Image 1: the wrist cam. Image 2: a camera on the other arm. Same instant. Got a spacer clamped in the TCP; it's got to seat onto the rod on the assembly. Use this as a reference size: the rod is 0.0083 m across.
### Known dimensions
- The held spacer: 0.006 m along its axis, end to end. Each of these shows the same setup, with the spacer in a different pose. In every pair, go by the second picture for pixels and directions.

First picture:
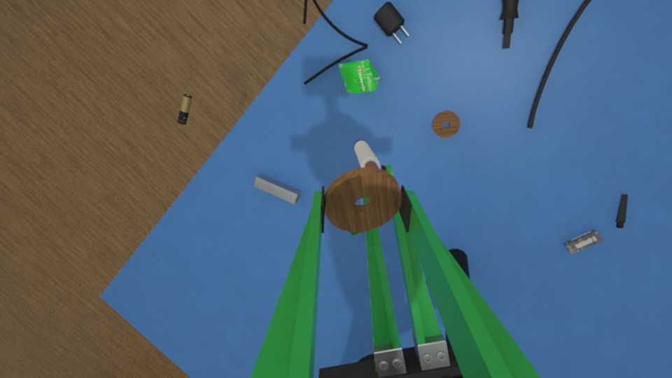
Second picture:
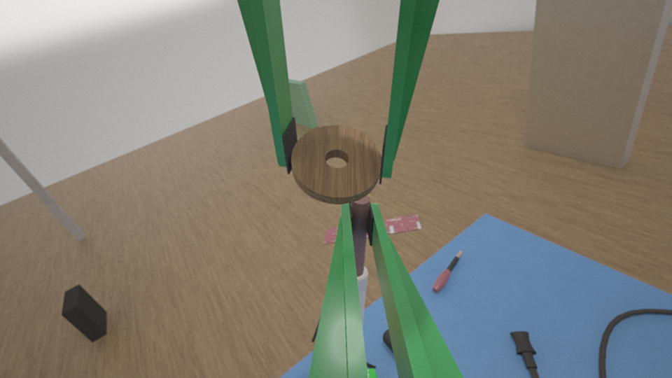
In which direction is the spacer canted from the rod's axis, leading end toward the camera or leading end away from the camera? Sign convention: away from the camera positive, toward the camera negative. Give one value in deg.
24.9
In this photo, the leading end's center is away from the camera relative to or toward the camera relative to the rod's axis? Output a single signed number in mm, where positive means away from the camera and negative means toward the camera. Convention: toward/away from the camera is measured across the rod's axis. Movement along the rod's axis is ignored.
0
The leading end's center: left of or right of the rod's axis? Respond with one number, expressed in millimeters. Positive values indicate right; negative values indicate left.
-11
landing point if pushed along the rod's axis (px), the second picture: (335, 197)

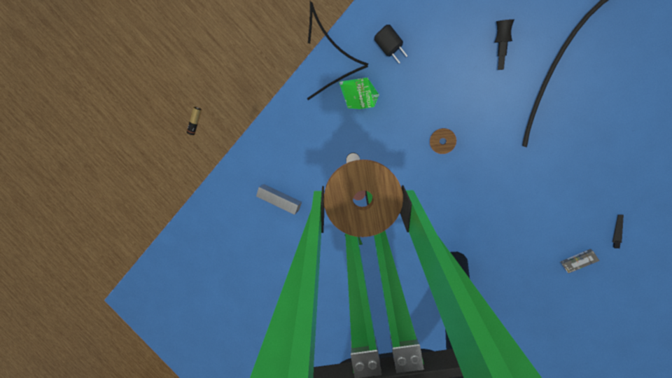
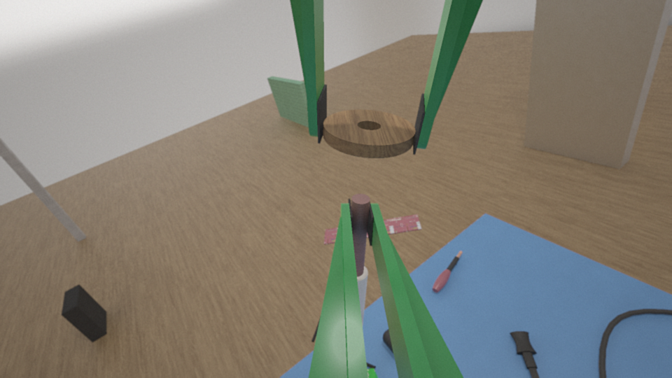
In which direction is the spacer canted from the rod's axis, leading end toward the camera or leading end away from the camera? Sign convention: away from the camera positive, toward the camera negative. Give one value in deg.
1.1
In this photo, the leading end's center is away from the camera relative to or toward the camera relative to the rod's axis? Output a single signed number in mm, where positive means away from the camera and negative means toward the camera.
5
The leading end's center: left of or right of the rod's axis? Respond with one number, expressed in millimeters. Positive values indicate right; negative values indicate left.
1
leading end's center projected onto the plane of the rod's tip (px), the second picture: (363, 192)

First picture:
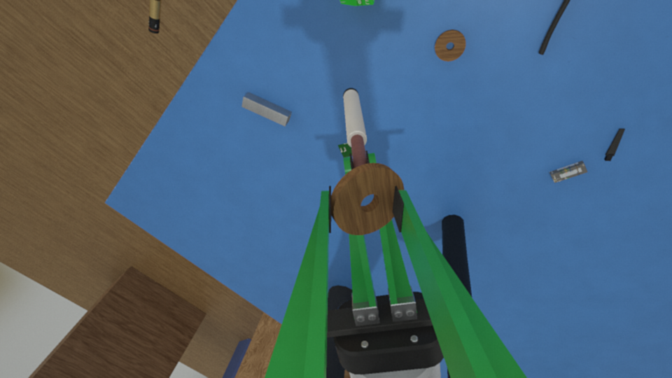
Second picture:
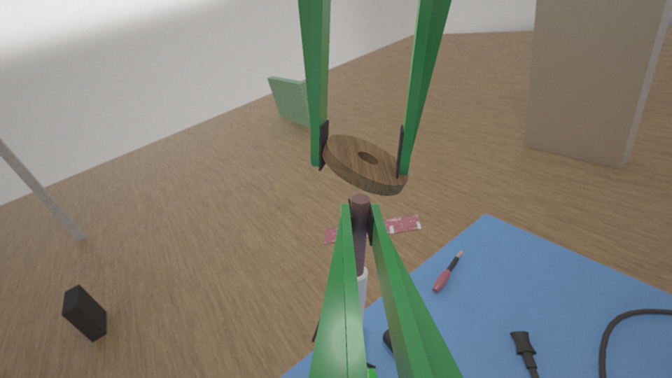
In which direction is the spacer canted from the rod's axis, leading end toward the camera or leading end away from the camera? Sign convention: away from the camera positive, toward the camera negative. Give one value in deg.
-2.8
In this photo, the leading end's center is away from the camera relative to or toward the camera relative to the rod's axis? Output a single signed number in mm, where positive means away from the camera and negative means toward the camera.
1
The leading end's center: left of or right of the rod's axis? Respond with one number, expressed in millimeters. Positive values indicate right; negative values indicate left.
0
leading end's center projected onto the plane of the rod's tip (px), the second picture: (360, 198)
